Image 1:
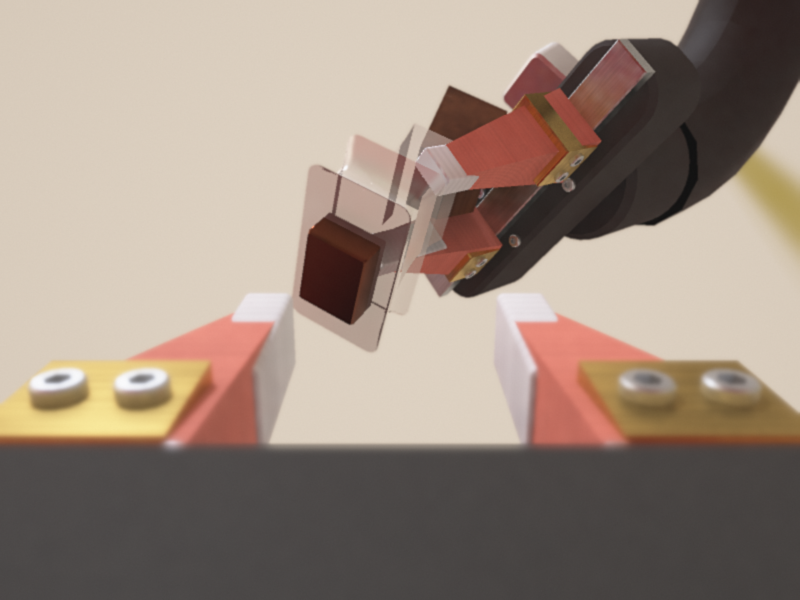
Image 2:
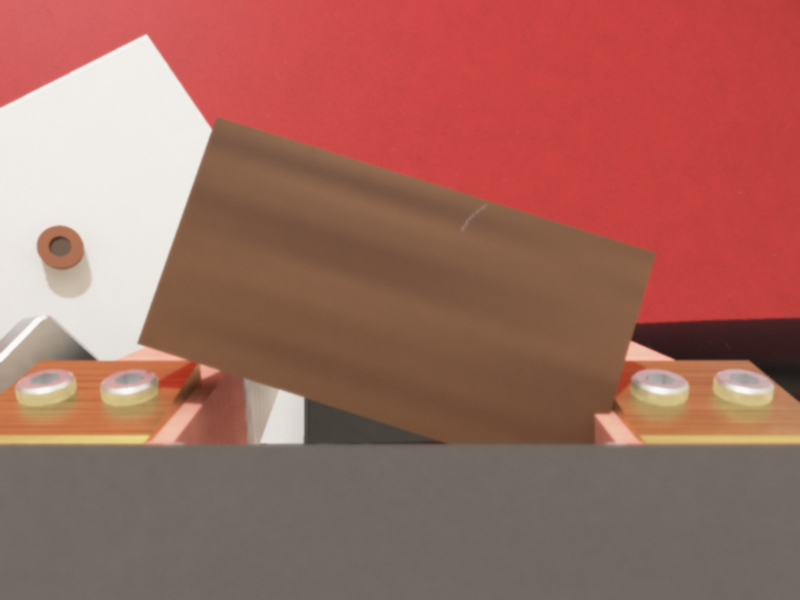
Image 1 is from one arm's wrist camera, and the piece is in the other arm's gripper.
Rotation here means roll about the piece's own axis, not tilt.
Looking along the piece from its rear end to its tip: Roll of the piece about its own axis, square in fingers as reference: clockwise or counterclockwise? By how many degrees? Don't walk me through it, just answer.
Clockwise, 18 degrees
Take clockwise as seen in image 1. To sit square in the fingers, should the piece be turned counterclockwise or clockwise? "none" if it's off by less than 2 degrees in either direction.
Clockwise
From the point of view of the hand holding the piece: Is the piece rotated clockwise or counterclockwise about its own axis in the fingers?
Clockwise
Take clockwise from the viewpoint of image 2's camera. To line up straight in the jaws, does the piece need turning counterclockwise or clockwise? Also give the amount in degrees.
Counterclockwise, 18 degrees
